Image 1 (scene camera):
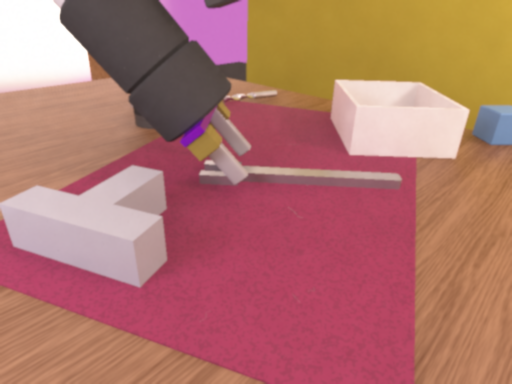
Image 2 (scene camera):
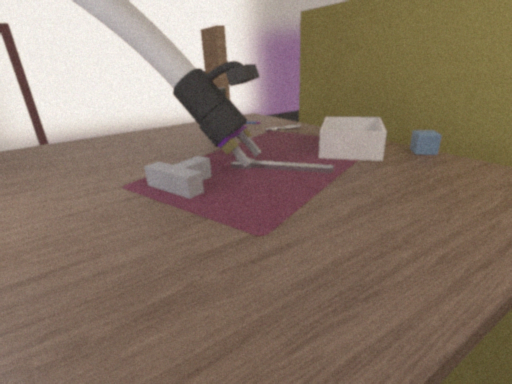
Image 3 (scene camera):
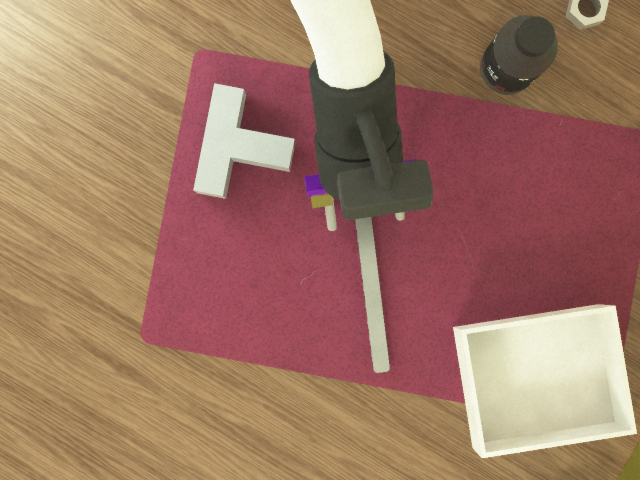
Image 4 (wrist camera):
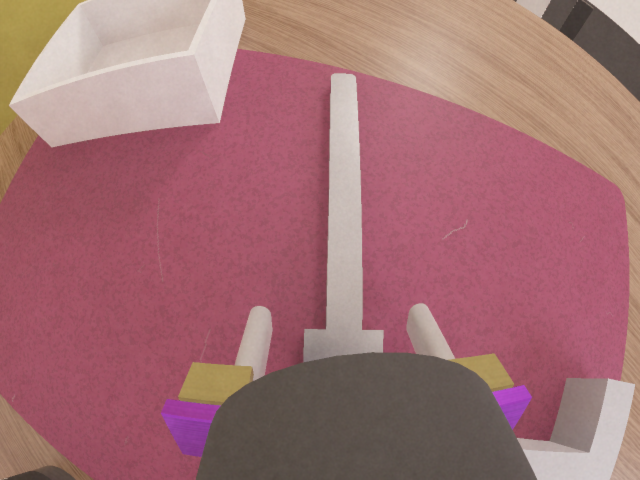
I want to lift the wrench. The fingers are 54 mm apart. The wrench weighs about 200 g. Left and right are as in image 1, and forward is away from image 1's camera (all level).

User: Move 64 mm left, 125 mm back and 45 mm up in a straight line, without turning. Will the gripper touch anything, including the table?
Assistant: No
